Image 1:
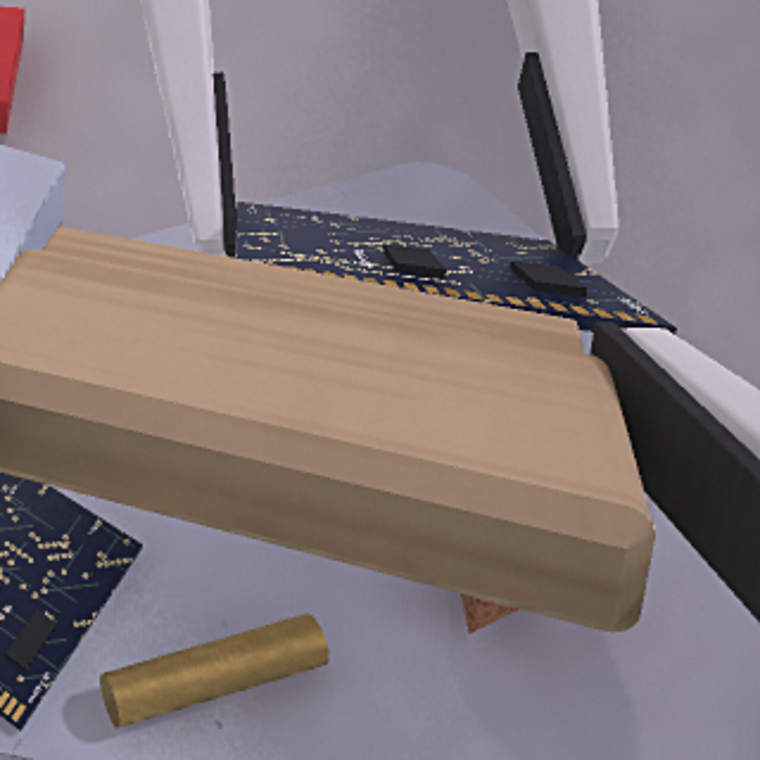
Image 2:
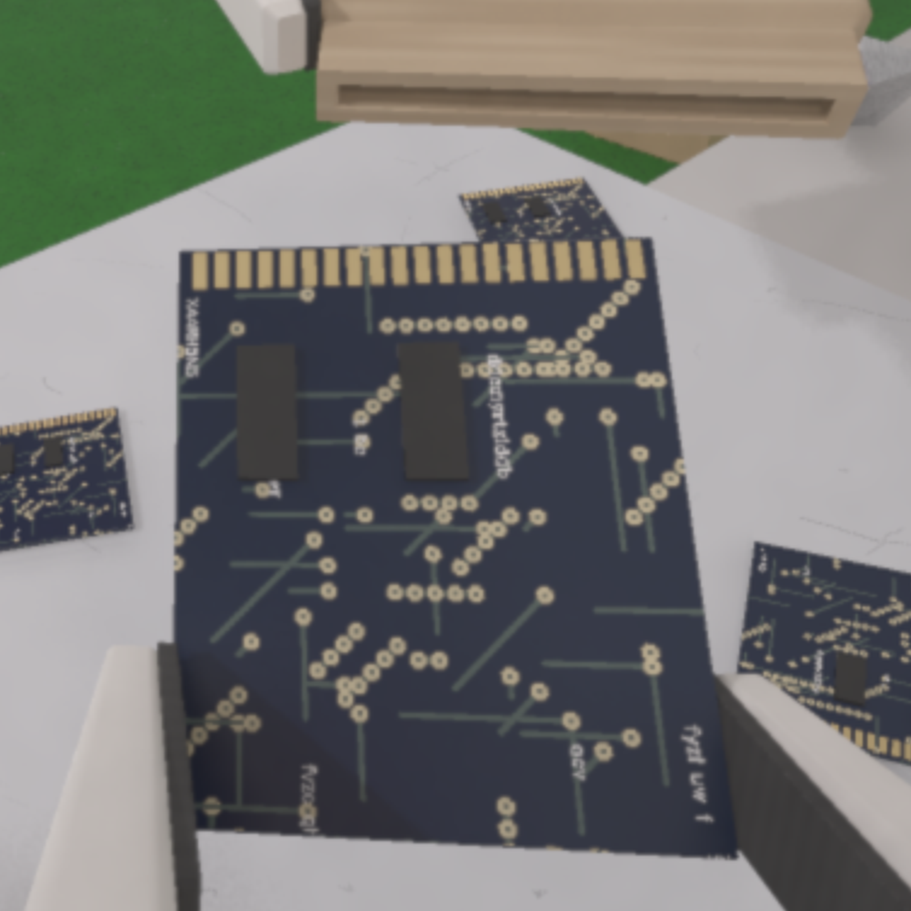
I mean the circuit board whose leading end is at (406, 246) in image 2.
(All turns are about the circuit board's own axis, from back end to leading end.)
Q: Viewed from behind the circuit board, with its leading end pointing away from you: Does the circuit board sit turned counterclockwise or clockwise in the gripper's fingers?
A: Counterclockwise
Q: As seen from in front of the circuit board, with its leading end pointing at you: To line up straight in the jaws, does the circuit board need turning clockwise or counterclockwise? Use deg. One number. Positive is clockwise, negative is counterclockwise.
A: -10
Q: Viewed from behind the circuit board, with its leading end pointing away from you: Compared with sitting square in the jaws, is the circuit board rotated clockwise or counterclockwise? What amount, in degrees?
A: Counterclockwise, 10°
